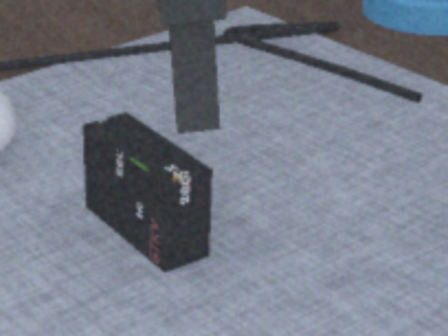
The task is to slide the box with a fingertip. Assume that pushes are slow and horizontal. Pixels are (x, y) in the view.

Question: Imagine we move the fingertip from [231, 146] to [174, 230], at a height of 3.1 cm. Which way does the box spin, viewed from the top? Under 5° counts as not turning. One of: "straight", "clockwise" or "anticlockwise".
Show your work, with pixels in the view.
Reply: In the view, it goes mostly down.
The center of mass is at [144, 189]. Projected to the push's height, it's at [144, 174].
The push's line passes right of the center of mass.
Pushing down, right of the center of mass, turns it clockwise.
Answer: clockwise
